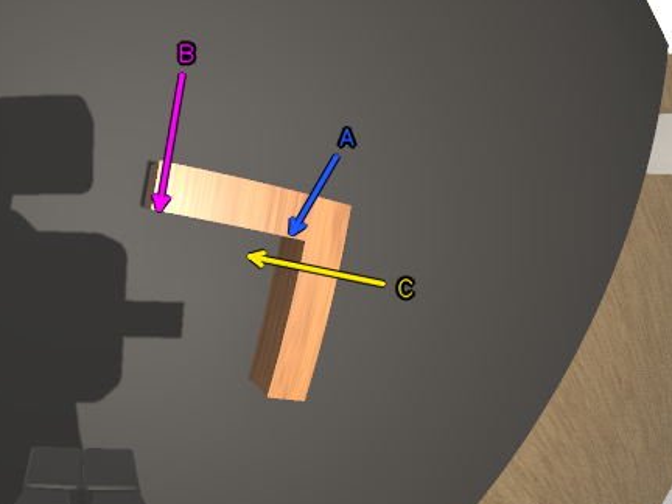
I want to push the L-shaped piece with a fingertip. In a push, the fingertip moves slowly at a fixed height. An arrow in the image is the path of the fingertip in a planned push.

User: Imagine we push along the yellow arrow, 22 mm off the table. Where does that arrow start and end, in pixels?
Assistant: From (383, 283) to (250, 256)

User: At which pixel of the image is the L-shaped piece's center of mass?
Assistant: (270, 257)

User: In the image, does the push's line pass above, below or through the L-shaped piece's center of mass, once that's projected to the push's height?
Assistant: Through it

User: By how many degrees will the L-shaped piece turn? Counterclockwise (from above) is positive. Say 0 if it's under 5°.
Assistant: 0
